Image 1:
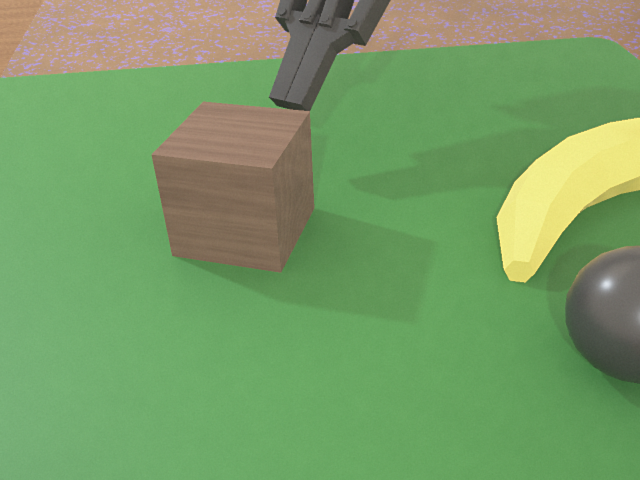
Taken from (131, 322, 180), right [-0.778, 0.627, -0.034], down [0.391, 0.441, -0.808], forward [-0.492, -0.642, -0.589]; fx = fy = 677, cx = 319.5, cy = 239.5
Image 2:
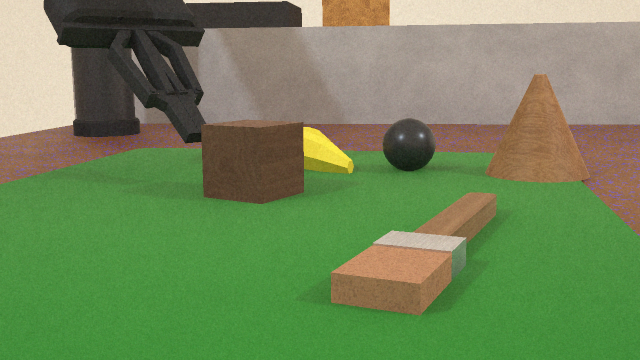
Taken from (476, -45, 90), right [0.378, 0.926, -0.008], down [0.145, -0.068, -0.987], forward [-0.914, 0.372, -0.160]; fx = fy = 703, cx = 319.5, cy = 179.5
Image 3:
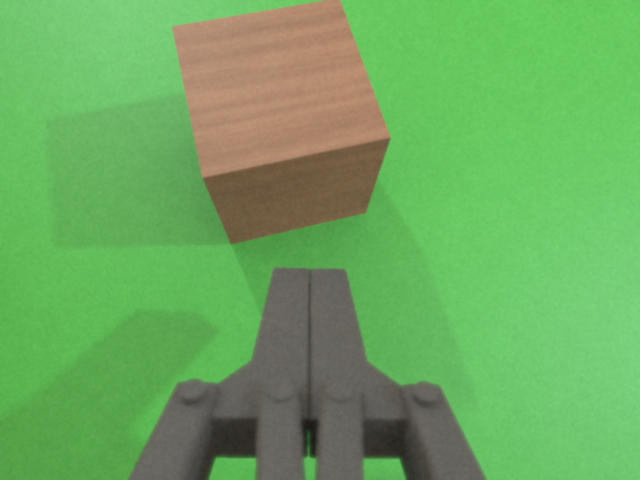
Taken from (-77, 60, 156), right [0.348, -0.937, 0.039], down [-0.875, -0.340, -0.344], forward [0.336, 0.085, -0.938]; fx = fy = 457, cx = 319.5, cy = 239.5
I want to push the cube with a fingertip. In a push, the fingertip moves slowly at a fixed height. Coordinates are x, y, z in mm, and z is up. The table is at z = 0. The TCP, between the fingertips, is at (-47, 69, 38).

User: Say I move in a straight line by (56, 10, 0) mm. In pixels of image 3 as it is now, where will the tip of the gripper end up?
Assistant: (342, 109)

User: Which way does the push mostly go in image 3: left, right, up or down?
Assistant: up

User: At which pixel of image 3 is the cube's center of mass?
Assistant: (280, 131)

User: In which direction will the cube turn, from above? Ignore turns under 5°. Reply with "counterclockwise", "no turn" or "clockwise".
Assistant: counterclockwise
